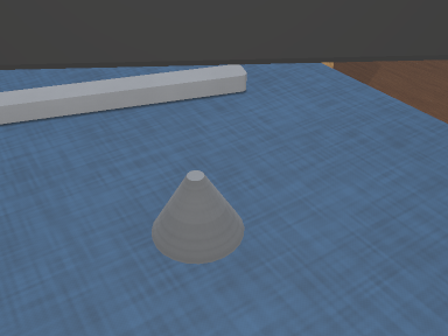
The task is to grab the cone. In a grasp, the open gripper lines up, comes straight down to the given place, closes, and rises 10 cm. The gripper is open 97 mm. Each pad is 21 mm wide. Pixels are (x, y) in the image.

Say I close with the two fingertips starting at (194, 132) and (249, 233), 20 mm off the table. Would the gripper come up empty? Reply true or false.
true
